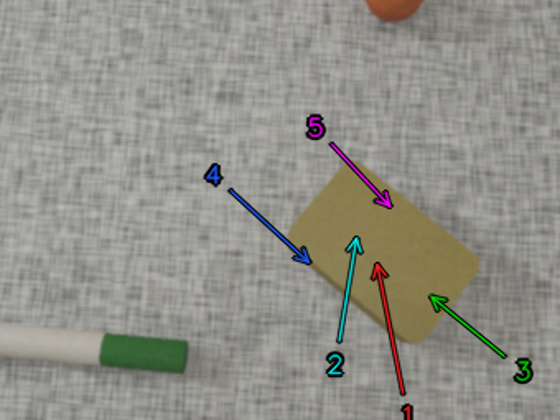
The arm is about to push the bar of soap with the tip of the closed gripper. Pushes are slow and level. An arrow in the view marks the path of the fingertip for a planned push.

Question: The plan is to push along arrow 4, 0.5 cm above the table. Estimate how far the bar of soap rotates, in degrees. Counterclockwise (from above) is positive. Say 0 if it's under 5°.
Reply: 14
